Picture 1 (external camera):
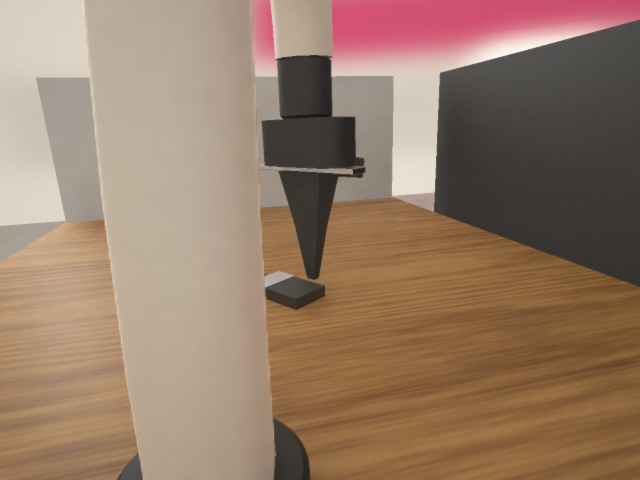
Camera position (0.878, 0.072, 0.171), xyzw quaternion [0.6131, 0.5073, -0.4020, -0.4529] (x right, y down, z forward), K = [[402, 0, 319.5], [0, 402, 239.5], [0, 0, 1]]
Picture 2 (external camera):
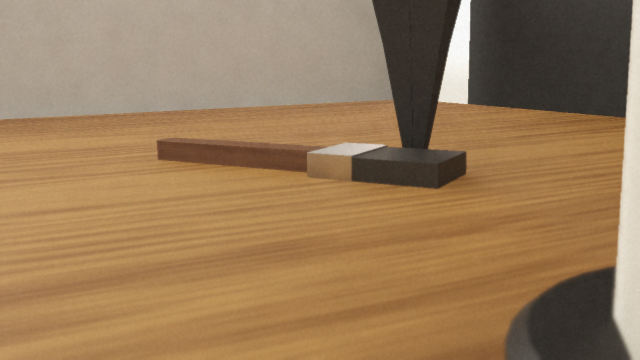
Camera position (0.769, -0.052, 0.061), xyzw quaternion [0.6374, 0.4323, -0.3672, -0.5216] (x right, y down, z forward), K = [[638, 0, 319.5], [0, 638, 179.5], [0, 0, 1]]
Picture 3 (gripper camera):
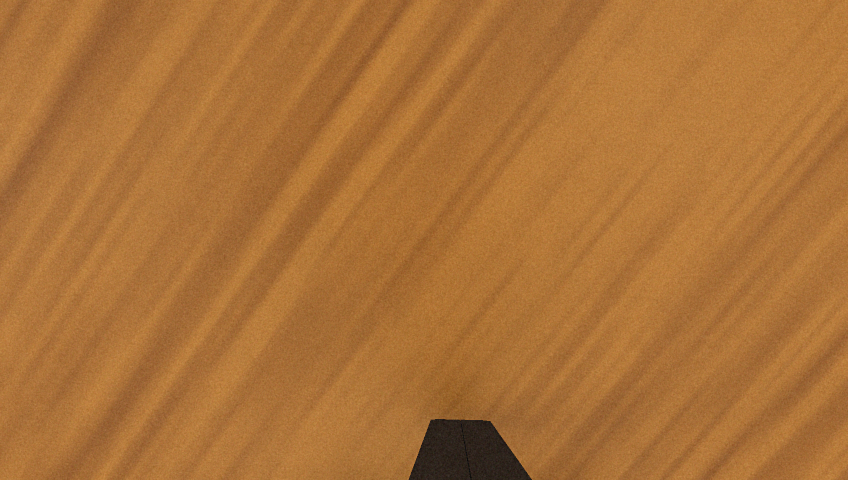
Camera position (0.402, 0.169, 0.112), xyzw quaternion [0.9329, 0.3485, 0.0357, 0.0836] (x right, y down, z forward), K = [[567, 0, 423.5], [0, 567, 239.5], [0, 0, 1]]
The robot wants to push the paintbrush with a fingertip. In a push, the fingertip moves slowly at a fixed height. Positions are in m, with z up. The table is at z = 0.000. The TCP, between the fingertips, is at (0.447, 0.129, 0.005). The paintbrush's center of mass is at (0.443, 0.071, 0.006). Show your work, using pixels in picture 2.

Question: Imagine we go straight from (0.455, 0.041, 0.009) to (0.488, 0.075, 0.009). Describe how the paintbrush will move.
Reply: Center of mass: (318, 159)
Path: (272, 161) to (357, 165)
Looking along the push, its line passes 0.029 m right of the center of mass.
The fingertip meets that side 84° from head-on, so it slides along it, and the force ends up near the center of mass.
Answer: It slides along with almost no turn.
